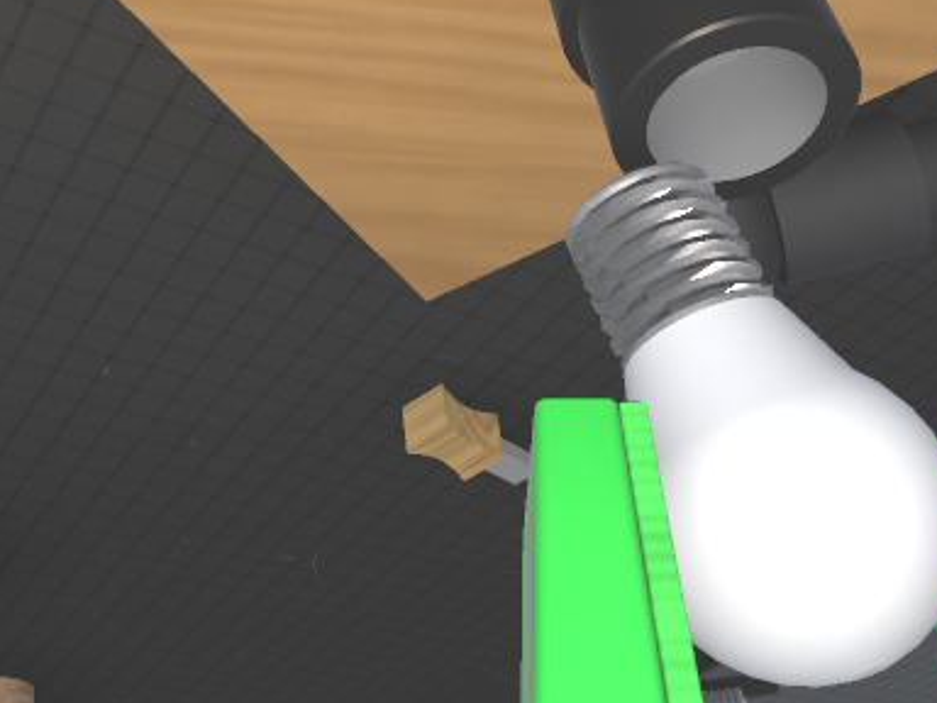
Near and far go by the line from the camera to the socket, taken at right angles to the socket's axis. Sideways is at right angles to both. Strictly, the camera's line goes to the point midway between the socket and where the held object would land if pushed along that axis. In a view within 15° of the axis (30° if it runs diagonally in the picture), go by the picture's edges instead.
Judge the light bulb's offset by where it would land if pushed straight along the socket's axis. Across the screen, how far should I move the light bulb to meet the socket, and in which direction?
12.6 mm to the right
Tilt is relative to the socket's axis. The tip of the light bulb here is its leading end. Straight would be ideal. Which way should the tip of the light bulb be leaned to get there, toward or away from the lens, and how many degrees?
Away from the lens, 12.2°
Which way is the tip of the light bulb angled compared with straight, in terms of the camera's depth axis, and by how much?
Toward the camera, 12.2°
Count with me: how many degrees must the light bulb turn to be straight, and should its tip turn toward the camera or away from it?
12.2 degrees, away from the camera.
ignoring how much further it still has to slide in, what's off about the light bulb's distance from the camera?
it's too far
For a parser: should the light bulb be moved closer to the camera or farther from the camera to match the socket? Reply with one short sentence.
It should be moved closer to the camera.
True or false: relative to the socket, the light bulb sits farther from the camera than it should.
True
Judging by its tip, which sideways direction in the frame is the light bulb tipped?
Left
